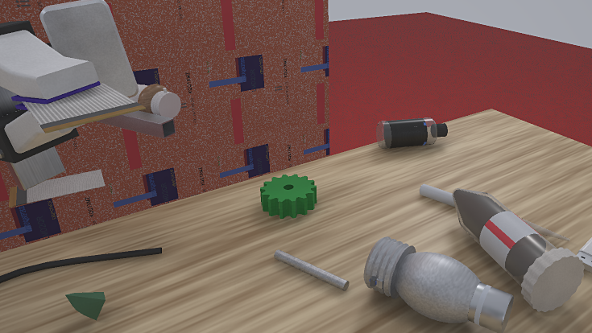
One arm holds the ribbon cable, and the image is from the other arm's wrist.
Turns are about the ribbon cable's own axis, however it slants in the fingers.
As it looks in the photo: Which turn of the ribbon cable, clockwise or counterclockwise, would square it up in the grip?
counterclockwise

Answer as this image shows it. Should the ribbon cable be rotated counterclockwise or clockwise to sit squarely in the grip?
counterclockwise
